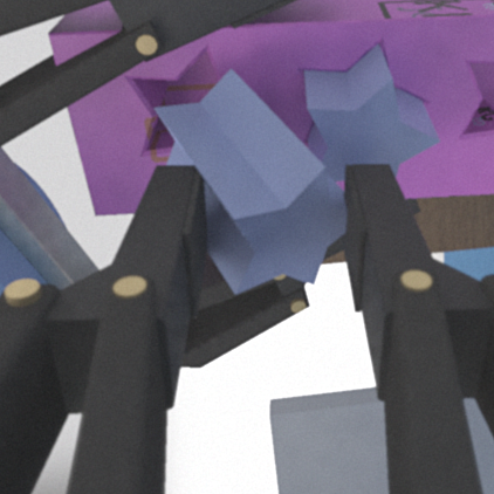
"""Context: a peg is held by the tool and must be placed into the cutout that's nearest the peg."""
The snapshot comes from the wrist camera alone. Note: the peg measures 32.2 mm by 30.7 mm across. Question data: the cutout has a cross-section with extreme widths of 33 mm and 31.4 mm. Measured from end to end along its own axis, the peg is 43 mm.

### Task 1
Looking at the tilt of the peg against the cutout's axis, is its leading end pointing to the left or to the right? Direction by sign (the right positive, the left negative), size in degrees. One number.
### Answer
-28.4
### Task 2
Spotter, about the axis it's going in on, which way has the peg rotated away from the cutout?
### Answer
Clockwise
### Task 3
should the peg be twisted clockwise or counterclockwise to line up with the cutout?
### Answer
counterclockwise
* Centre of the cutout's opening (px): (193, 114)
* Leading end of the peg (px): (212, 132)
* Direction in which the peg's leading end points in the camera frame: [-0.52, -0.57, 0.64]
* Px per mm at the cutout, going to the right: 4.0
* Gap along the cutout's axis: 11 mm
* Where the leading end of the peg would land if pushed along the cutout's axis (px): (215, 114)
